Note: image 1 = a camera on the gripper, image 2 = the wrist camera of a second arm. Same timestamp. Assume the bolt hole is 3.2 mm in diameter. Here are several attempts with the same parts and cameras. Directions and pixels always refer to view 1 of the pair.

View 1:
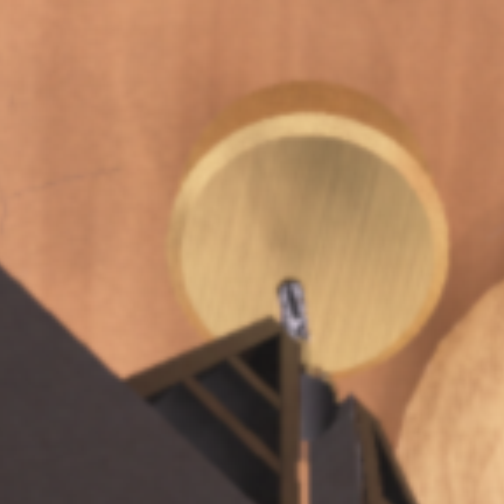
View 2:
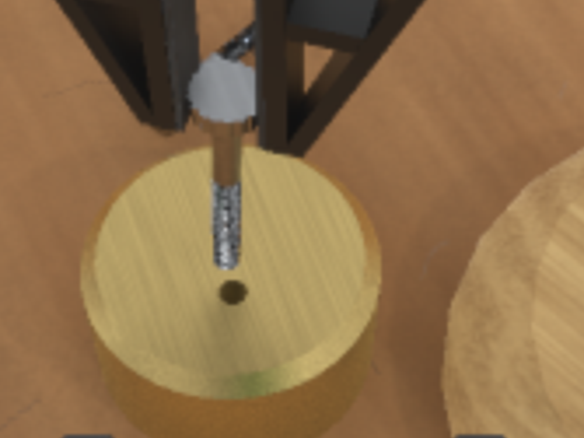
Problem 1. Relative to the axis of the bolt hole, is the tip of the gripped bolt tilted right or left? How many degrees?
left, 3°
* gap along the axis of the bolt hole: 4.4 mm

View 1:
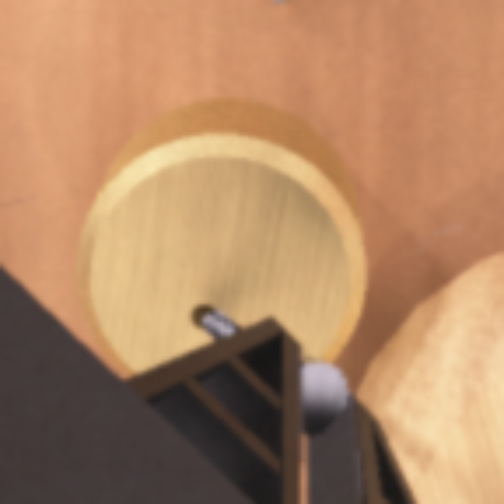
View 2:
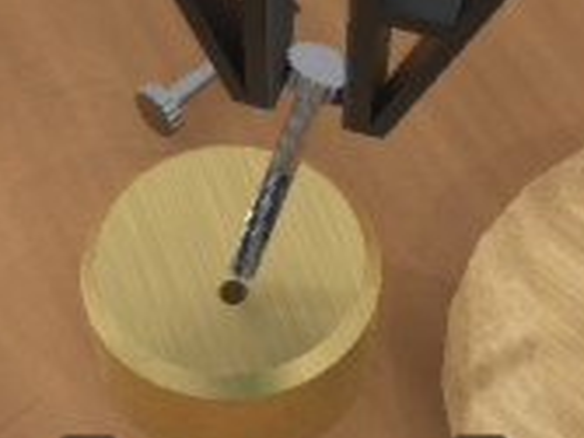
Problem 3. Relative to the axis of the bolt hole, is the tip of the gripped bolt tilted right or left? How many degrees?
left, 23°
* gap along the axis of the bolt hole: 2.4 mm

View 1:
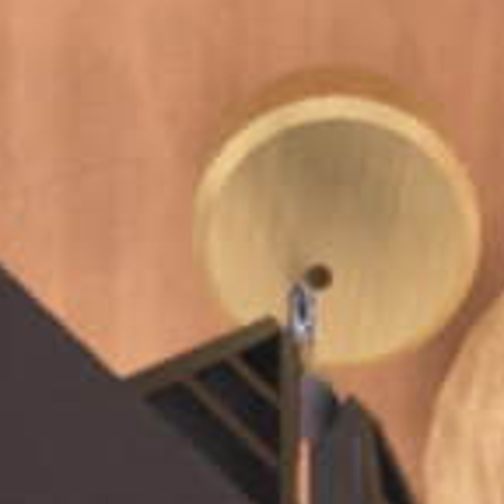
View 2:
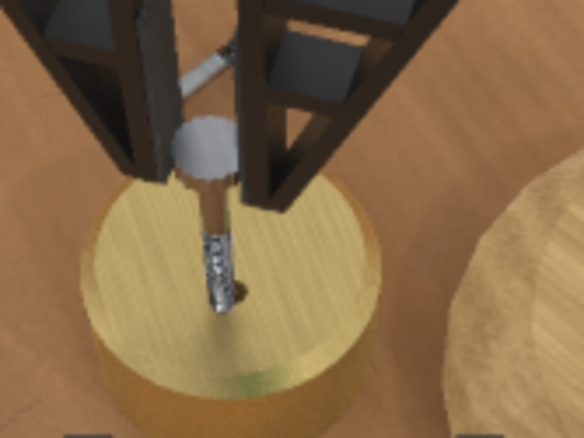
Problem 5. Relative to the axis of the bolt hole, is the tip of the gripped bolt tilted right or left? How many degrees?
0°
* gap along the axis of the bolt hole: 1.8 mm

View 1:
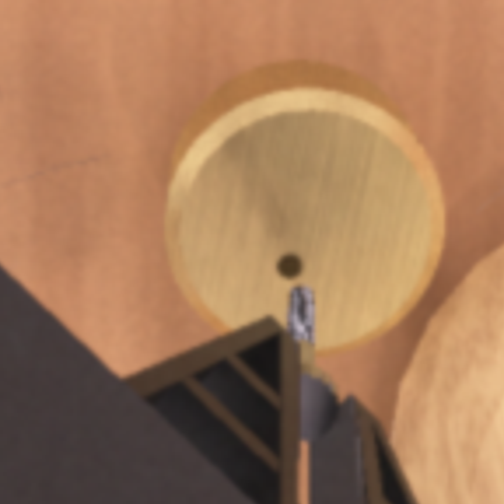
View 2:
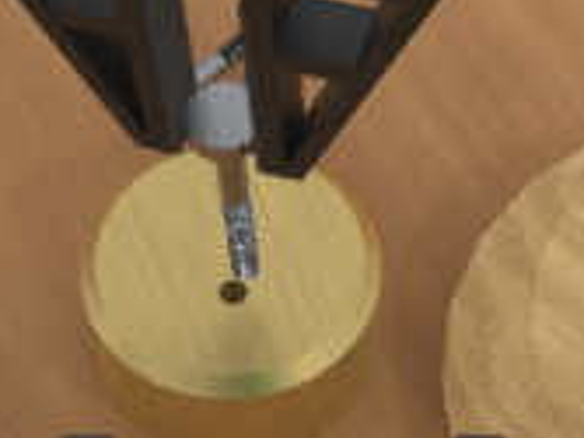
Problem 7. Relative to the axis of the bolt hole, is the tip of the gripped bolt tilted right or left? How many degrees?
right, 4°
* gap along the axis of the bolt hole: 5.7 mm
